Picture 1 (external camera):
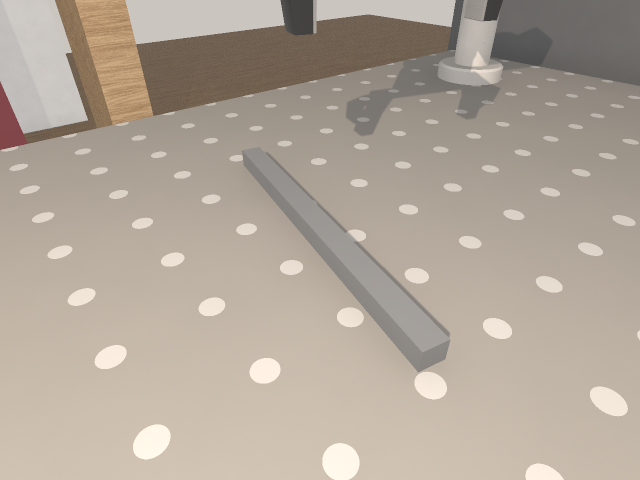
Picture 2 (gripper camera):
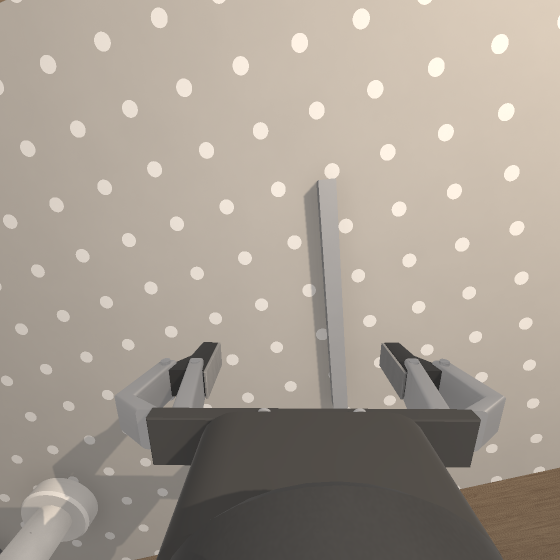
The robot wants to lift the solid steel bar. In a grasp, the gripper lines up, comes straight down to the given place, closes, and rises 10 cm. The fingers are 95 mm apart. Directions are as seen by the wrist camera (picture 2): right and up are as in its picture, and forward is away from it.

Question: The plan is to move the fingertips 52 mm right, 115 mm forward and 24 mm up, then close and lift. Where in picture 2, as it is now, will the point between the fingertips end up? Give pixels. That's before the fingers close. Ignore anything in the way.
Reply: (341, 299)

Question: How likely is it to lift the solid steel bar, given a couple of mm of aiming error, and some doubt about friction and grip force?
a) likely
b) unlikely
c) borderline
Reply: a
